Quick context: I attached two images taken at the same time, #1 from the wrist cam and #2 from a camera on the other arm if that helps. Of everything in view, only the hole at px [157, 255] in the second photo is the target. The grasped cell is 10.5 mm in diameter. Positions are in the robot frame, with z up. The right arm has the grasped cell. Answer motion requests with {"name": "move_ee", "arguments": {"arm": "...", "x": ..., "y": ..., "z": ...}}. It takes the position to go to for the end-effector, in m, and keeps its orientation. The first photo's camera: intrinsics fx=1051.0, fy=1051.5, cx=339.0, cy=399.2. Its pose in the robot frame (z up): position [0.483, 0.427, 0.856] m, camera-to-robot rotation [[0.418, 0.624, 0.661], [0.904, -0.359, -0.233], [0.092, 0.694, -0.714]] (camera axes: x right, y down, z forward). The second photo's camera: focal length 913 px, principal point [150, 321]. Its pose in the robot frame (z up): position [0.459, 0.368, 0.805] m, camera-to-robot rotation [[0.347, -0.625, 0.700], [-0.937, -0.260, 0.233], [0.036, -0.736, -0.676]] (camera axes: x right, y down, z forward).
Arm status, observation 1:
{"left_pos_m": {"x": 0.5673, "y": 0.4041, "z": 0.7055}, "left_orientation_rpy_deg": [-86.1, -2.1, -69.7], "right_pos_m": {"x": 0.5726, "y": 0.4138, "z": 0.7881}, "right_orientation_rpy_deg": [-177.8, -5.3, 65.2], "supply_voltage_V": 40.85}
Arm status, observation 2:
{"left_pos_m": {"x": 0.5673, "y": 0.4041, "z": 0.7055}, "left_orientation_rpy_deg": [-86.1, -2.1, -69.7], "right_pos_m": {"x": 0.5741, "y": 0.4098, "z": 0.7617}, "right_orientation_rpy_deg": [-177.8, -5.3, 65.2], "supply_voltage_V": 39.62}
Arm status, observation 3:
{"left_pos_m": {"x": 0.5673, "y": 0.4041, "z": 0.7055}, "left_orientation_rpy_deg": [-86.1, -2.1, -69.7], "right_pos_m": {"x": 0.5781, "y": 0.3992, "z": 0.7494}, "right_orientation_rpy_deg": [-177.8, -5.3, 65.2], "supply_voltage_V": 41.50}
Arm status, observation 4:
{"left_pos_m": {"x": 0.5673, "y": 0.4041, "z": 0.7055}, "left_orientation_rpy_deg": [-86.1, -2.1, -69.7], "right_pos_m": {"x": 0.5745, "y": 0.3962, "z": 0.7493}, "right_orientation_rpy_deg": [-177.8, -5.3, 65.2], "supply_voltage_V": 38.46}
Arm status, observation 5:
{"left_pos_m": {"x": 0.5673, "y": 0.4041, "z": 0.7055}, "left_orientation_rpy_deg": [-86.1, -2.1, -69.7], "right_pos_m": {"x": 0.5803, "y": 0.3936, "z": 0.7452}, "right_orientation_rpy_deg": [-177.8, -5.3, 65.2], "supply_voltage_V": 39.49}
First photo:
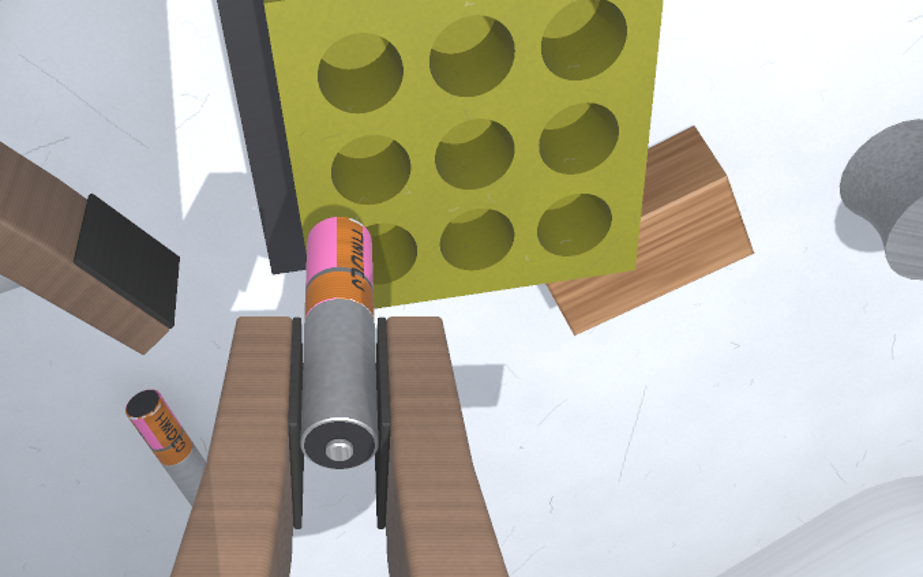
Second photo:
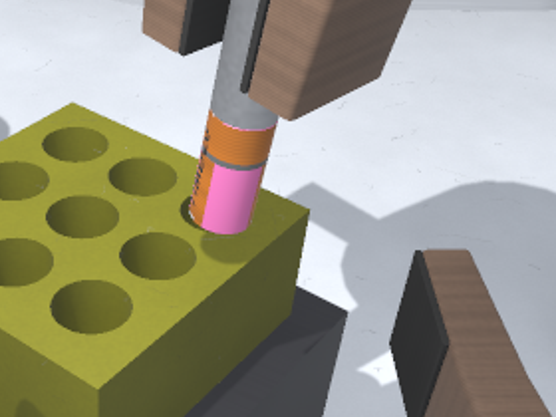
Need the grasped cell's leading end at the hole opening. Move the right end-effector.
{"name": "move_ee", "arguments": {"arm": "right", "x": 0.5752, "y": 0.4024, "z": 0.7378}}
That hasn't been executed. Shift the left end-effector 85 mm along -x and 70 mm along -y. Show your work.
Now at {"x": 0.5673, "y": 0.4041, "z": 0.7055}
Move by {"x": -0.0850, "y": -0.0700, "z": 0.0000}
x: 0.5673 - 0.0850 = 0.4823
y: 0.4041 - 0.0700 = 0.3341
z: 0.7055 + 0.0000 = 0.7055
Answer: {"name": "move_ee", "arguments": {"arm": "left", "x": 0.4823, "y": 0.3341, "z": 0.7055}}
